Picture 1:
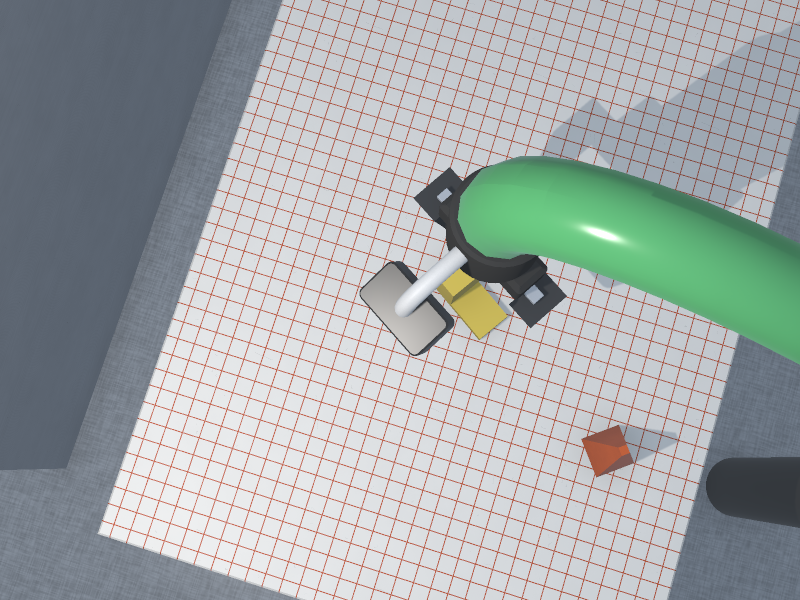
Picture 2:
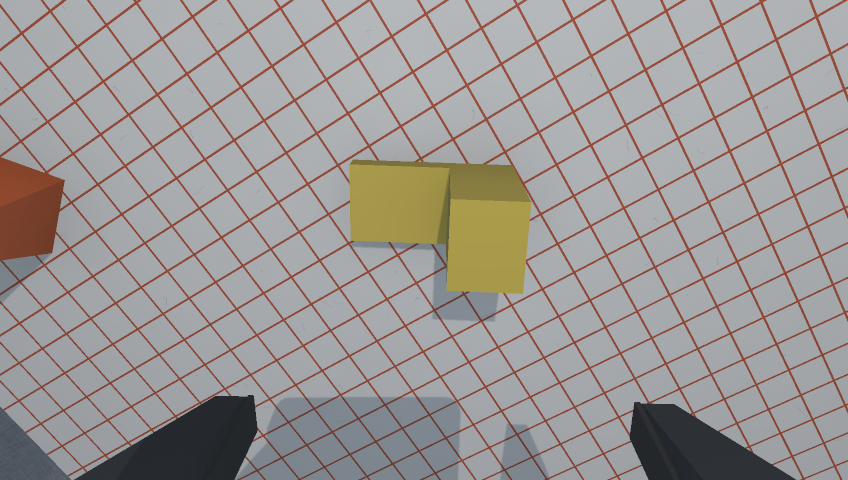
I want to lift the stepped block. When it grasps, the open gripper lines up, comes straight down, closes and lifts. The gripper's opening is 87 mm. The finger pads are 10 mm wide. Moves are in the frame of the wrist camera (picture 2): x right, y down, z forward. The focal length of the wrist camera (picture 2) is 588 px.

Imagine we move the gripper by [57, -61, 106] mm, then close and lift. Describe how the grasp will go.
A finger hits the stepped block on the way in.
